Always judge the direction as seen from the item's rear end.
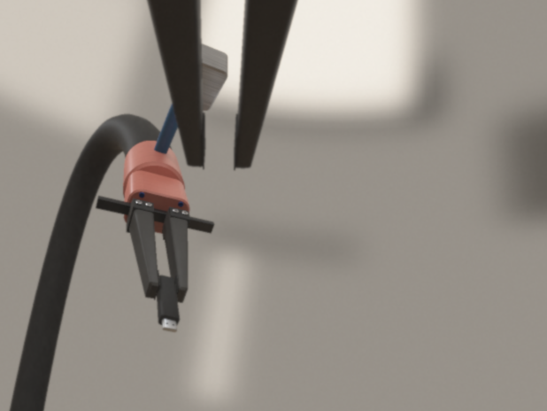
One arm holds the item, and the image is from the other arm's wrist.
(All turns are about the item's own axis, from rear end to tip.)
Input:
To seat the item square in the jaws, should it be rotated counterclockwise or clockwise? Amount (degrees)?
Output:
4° clockwise
